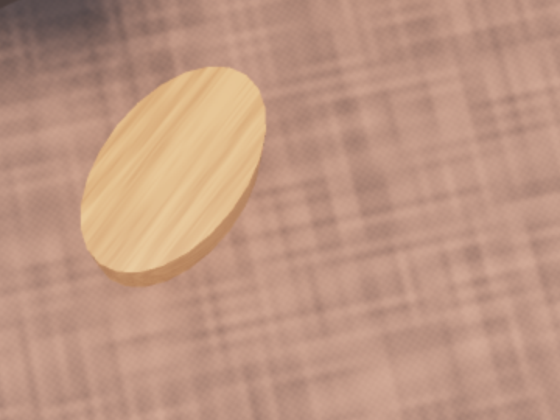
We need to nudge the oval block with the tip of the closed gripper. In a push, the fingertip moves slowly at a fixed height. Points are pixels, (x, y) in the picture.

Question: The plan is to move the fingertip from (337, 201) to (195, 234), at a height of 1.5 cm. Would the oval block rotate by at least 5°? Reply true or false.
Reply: true

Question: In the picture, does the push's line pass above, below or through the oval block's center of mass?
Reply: Below it

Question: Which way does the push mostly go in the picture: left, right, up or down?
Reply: left
